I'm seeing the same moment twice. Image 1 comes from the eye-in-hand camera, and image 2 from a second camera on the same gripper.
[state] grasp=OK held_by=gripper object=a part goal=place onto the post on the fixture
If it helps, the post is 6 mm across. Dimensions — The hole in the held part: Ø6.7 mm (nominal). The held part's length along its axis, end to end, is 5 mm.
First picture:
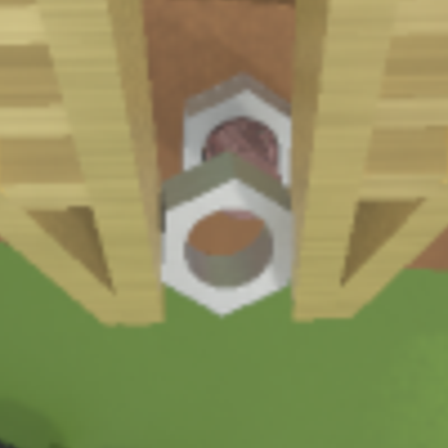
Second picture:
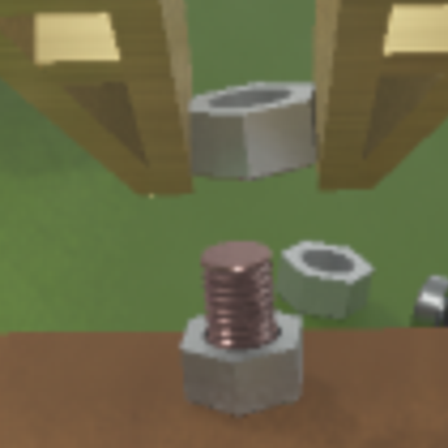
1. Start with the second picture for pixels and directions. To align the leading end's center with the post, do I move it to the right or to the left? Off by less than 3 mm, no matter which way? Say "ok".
ok

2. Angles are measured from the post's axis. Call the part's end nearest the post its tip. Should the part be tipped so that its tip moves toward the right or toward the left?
Its tip should move toward the left.

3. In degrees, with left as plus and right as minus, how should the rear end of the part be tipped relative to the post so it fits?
-4°

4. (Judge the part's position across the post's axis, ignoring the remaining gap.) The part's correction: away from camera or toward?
Away from the camera.

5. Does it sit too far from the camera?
No.

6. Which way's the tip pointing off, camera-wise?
Toward the camera.

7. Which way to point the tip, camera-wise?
Away from the camera.
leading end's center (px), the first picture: [221, 216]
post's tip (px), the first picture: [246, 187]
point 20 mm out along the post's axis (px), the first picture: [262, 294]
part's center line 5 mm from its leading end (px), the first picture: [228, 248]
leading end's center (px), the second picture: [258, 162]
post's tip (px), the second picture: [236, 253]
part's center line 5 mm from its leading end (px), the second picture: [250, 99]
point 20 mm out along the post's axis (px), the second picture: [218, 4]
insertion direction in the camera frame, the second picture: [0.05, 0.88, 0.47]
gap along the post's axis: 8 mm
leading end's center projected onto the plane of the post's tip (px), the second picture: [264, 255]
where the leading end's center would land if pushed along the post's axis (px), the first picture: [217, 178]
